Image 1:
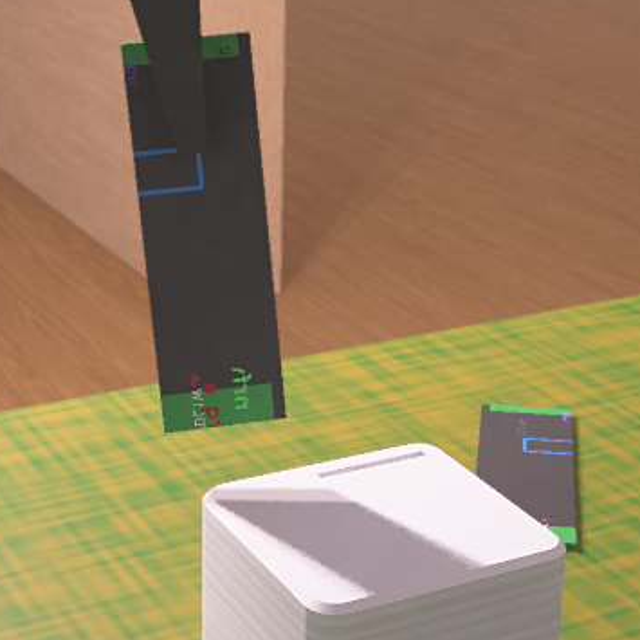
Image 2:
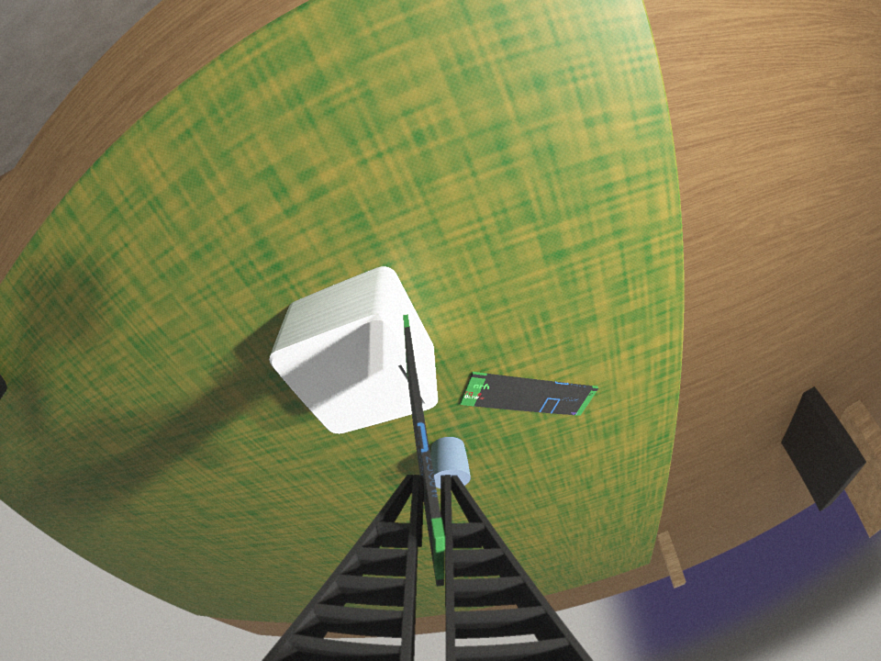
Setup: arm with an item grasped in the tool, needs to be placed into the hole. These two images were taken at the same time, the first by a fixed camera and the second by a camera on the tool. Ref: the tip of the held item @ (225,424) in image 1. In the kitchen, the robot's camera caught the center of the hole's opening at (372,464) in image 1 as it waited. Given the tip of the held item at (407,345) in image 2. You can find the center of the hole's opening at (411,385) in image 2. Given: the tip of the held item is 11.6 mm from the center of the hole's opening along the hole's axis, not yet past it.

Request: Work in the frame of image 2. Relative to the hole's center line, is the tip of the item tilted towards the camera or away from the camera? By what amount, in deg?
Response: 6° away

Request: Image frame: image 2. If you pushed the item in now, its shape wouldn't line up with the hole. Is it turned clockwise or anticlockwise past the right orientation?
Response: It's turned clockwise past it.

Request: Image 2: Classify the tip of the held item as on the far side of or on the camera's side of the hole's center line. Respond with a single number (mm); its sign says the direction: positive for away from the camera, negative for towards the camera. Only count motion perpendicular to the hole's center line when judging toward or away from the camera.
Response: -34.8

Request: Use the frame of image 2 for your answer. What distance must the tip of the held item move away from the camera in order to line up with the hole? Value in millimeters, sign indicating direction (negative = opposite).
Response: +34.8

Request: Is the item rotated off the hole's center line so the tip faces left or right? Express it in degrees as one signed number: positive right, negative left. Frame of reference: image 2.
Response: -4

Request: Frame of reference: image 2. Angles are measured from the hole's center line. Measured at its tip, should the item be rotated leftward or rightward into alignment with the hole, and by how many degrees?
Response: Rightward, 4°
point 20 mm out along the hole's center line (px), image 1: (375,386)
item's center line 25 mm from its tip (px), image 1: (214,321)
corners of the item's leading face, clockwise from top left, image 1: (164,430), (285,415), (286,418), (164,433)
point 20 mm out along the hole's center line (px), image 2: (411,419)
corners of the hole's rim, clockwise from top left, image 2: (395,366), (401,364), (425,403), (420,405)
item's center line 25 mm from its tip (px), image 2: (412,386)
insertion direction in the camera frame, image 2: [-0.06, -0.62, 0.78]
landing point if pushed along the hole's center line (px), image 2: (407,327)
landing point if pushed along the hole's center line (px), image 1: (225,470)
